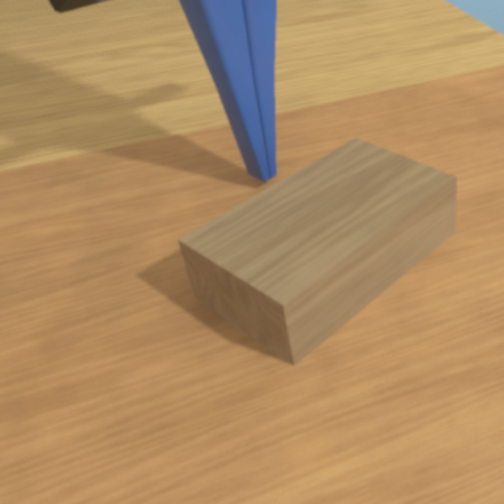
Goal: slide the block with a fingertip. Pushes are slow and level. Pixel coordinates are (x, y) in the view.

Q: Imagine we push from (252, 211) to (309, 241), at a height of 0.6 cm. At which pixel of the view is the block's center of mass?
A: (329, 235)

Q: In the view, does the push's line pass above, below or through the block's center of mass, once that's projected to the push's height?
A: Through it

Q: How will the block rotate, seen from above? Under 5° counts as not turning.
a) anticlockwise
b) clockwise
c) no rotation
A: c
